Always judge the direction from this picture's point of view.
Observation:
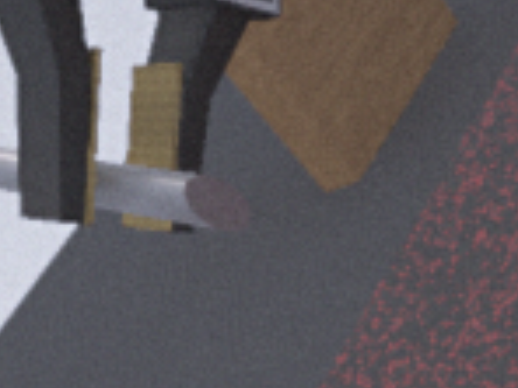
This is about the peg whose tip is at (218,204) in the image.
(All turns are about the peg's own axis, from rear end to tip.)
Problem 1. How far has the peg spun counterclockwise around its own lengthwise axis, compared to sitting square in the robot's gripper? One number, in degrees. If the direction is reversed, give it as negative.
-16
